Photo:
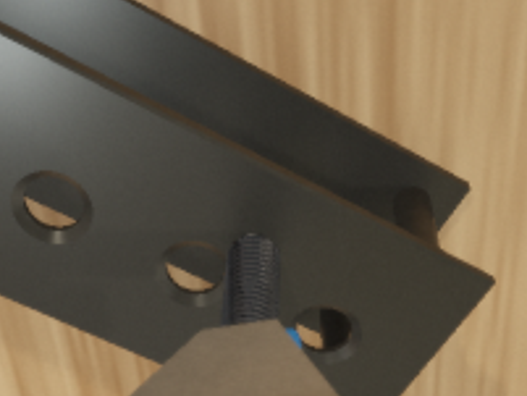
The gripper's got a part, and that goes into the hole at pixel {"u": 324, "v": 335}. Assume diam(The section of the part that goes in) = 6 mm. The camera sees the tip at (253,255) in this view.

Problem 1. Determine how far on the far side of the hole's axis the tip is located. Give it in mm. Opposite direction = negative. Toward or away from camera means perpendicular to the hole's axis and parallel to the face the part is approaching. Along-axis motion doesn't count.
-11
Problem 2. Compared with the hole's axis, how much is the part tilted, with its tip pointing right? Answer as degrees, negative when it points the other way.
0.0
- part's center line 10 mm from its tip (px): (250,307)
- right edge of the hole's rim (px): (352,335)
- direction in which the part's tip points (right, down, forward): [0.03, -0.67, 0.75]
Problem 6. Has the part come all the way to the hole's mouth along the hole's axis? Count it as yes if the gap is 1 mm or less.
yes
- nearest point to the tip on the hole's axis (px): (324,336)
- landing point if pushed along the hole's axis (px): (253,255)
